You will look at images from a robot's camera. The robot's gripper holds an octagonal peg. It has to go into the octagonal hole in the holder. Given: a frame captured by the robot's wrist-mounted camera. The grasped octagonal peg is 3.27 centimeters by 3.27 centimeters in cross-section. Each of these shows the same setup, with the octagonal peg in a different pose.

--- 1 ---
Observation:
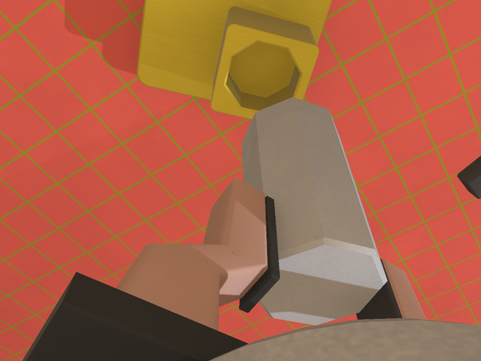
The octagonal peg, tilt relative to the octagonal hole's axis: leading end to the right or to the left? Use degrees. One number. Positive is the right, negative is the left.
-1

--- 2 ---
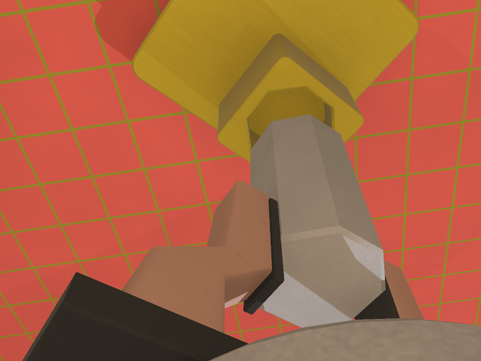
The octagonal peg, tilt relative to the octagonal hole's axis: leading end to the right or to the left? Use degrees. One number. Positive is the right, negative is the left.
2

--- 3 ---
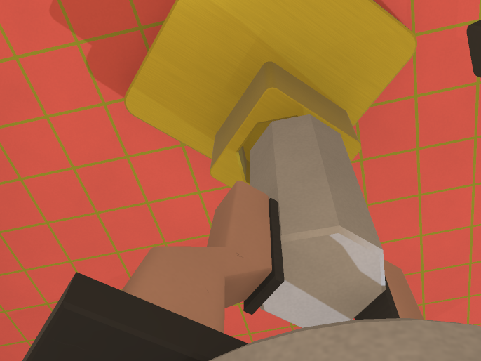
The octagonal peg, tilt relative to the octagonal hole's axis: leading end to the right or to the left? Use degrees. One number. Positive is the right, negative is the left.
0
